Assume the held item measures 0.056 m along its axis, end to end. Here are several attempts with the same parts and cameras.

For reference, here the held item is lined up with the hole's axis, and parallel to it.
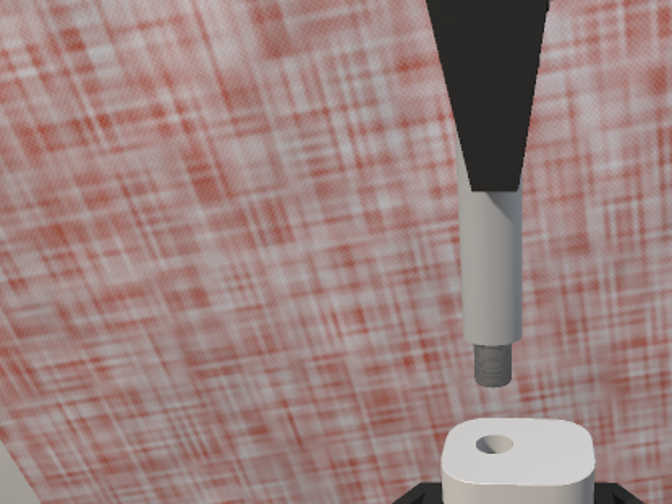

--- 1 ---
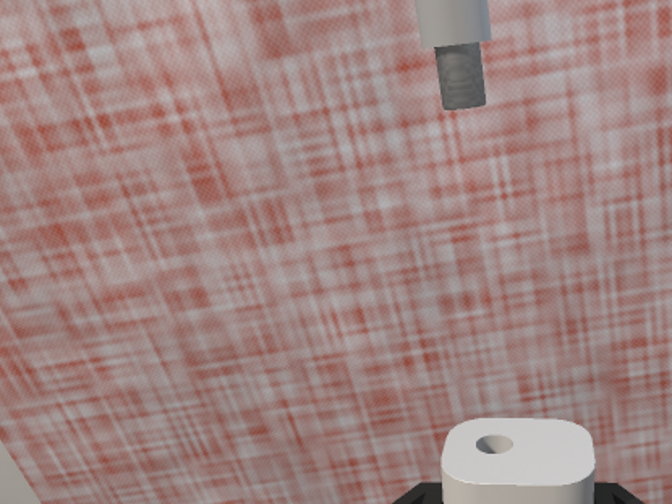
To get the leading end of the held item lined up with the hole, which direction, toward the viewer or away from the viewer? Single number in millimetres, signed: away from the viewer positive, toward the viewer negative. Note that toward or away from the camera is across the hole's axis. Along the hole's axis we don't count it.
-1.1

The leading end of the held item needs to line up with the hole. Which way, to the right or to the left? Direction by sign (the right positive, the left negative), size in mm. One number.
2.9

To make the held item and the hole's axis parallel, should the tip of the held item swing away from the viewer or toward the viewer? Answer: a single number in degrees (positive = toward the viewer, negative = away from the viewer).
3

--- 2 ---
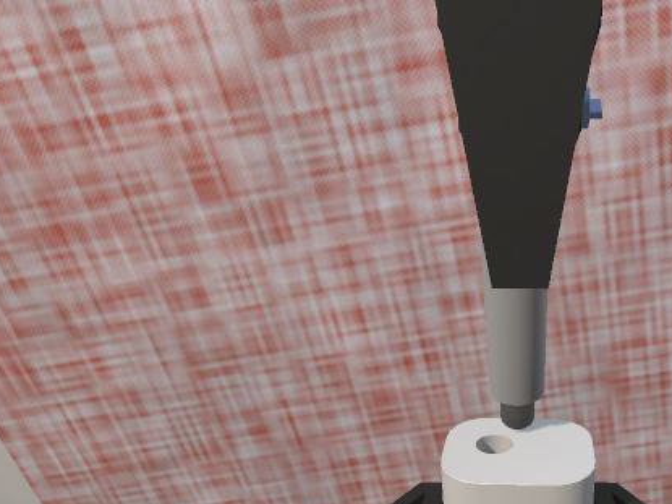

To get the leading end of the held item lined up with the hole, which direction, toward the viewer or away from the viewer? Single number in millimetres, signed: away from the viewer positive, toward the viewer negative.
-5.3

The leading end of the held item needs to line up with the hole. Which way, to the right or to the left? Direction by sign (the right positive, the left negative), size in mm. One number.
-3.7

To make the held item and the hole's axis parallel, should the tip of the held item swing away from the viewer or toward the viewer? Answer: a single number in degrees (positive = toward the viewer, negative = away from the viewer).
22

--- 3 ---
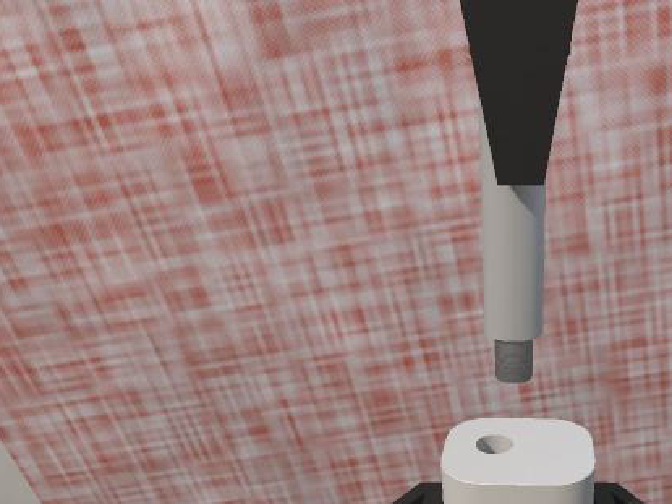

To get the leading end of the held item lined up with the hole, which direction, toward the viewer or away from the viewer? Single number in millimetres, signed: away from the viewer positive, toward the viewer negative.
0.1

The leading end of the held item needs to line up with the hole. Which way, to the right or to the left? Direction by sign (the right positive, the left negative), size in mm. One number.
-3.0

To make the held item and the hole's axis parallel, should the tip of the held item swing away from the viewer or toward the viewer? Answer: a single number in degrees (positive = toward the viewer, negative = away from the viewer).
0

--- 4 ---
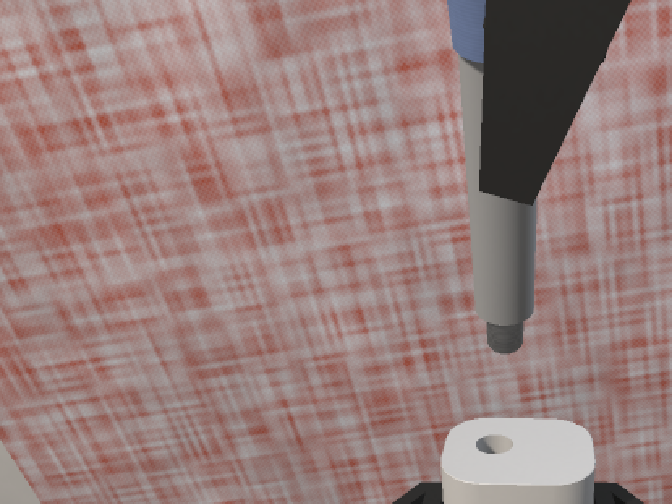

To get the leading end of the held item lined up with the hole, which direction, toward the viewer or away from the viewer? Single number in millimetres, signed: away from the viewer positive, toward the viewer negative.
-4.7

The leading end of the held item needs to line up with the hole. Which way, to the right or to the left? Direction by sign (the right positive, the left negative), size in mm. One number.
-1.9

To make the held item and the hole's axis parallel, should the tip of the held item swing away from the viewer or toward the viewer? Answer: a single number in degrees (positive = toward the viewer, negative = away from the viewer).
25

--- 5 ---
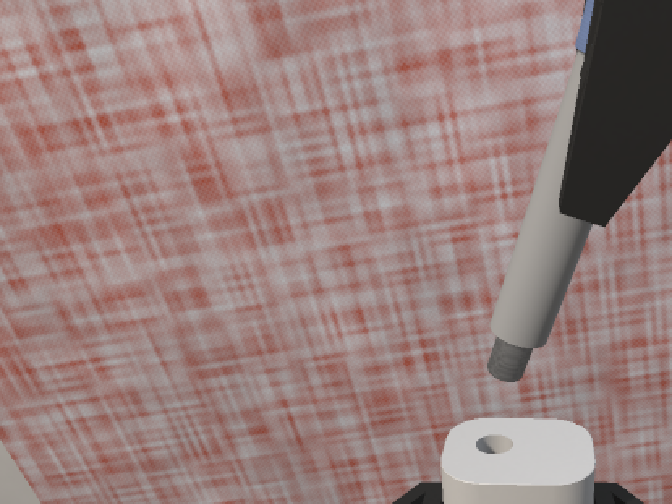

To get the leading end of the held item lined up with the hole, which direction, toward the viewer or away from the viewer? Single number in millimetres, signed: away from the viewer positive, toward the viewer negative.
0.1

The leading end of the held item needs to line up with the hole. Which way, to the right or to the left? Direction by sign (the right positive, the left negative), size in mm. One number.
-1.7

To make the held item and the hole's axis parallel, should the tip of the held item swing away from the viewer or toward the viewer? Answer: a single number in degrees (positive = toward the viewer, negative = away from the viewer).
11

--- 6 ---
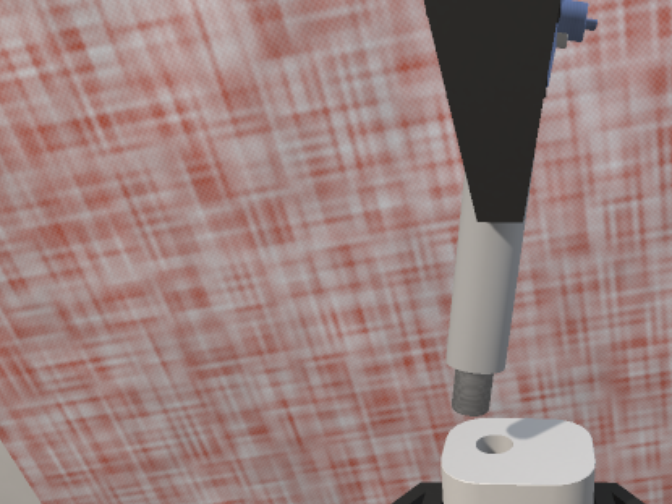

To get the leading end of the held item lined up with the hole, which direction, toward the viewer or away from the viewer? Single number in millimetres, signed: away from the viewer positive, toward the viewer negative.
3.5

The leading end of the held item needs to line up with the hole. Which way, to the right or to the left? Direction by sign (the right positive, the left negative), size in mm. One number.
3.5

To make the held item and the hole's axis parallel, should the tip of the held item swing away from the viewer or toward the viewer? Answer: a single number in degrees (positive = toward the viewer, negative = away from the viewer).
-2
